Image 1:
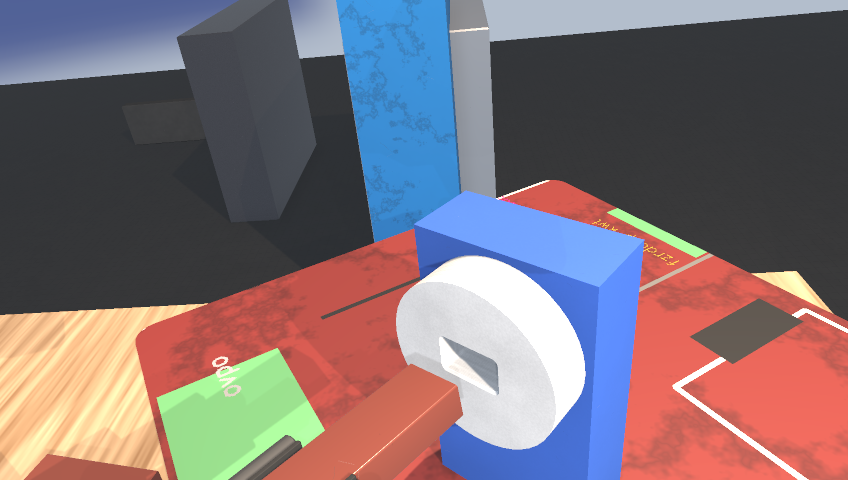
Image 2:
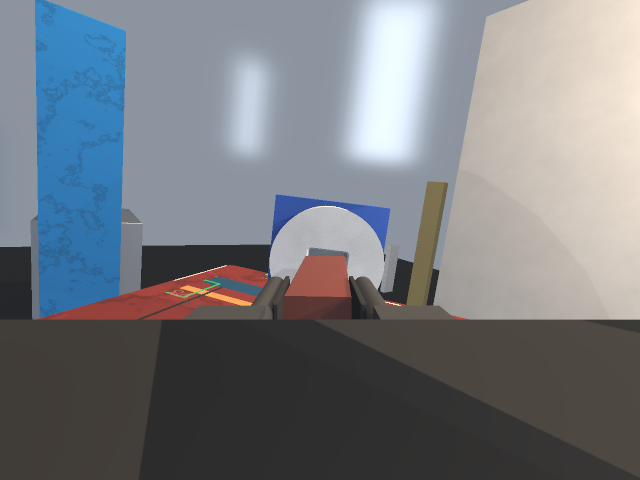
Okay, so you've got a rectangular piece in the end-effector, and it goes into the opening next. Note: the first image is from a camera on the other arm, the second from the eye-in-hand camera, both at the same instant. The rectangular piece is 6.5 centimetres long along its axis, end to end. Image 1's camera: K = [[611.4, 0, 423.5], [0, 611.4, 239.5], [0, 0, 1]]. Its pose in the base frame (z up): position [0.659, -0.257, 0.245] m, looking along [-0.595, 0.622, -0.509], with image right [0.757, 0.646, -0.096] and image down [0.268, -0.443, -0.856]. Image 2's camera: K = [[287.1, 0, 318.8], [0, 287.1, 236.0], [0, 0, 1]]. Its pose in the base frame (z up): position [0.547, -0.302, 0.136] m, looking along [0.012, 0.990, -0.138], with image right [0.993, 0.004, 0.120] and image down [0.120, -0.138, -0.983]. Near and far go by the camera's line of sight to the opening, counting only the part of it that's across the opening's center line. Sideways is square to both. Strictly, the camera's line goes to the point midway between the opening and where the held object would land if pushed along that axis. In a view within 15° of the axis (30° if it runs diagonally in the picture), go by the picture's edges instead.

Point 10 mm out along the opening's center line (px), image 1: (450, 382)

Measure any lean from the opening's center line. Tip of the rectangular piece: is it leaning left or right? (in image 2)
Right.

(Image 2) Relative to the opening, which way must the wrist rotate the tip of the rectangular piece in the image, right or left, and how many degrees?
Left, 3 degrees
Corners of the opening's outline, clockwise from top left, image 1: (440, 337), (495, 362), (496, 394), (444, 367)
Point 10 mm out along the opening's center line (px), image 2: (327, 266)
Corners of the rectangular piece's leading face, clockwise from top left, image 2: (305, 255), (345, 256), (344, 279), (305, 278)

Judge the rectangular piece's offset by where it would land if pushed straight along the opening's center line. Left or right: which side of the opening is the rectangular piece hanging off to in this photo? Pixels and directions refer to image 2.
left

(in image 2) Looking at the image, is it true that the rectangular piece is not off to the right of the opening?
Yes
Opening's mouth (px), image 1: (468, 365)
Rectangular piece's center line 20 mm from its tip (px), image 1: (393, 425)
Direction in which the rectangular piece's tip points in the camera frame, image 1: [0.69, -0.43, 0.59]
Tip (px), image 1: (436, 388)
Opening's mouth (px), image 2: (326, 262)

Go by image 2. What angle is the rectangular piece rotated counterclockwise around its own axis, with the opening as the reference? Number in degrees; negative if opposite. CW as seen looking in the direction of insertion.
+7

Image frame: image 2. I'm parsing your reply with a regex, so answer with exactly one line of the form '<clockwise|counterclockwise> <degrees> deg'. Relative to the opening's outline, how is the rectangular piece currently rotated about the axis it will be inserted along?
counterclockwise 7 deg
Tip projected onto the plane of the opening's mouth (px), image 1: (465, 361)
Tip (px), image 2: (325, 267)
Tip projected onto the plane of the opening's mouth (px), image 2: (324, 261)
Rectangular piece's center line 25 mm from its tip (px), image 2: (322, 280)

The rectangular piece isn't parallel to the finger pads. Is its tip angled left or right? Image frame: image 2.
Right
